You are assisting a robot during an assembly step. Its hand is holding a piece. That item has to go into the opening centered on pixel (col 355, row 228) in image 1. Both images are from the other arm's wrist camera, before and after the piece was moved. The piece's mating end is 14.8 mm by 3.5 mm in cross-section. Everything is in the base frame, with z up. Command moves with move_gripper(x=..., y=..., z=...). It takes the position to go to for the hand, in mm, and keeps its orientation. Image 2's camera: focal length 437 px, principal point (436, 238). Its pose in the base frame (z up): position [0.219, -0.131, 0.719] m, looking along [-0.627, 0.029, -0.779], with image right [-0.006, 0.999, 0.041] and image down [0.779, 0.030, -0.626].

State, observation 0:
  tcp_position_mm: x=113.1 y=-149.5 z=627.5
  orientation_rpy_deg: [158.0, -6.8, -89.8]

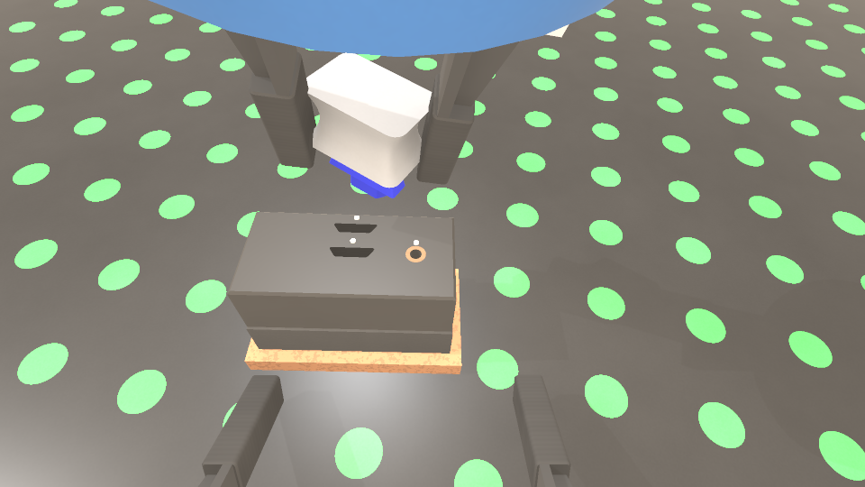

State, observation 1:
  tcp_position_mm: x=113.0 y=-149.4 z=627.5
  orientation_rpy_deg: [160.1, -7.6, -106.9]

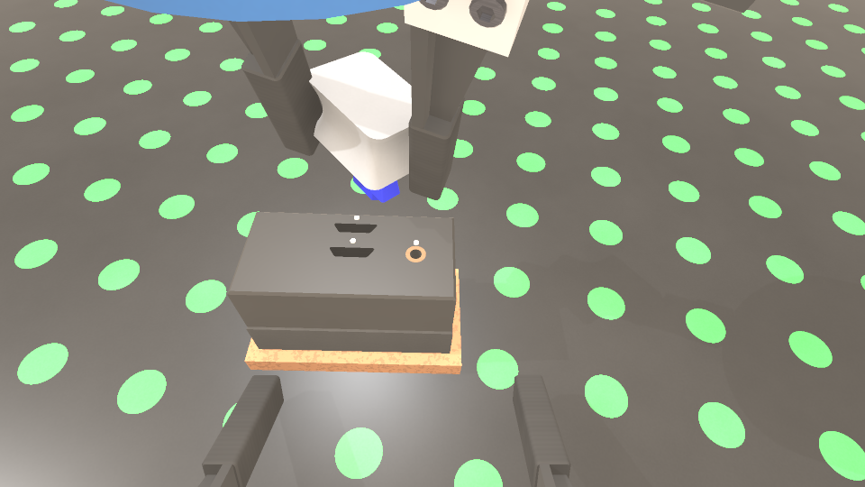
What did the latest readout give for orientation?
[160.1, -7.6, -106.9]
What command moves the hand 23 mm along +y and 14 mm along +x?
move_gripper(x=127.0, y=-126.4, z=627.5)
